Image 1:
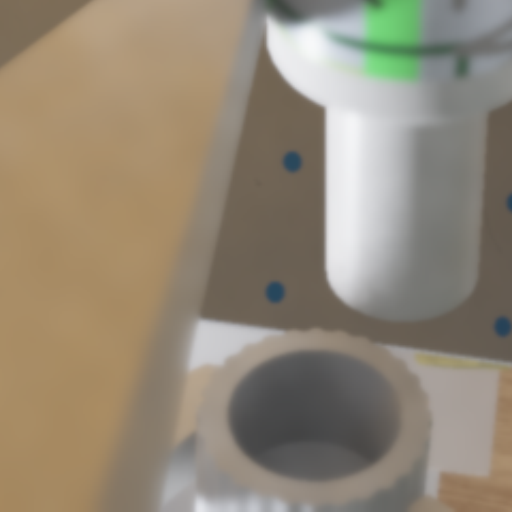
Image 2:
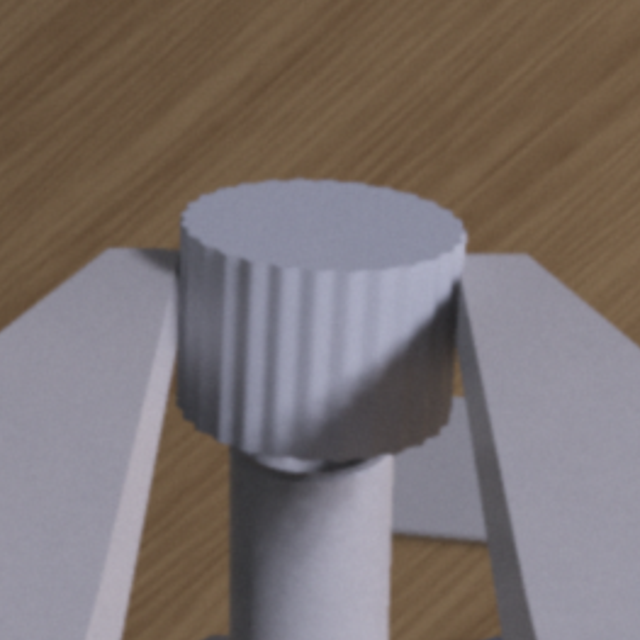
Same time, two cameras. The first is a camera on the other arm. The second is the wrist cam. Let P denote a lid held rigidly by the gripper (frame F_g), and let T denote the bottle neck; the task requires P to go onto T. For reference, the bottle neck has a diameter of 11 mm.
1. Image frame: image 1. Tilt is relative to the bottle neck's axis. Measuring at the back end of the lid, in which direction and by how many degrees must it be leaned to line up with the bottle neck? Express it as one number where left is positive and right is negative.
-2.4°

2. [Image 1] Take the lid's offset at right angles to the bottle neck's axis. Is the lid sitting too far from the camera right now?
No

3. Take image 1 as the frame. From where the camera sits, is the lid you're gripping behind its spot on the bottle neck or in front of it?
In front

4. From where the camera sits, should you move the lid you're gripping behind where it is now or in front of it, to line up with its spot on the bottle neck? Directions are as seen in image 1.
Behind

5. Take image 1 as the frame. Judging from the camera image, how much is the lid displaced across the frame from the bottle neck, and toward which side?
6 mm toward the left

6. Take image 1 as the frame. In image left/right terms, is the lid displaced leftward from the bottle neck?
Yes

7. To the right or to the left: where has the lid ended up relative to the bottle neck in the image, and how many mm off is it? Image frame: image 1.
To the left, 6 mm
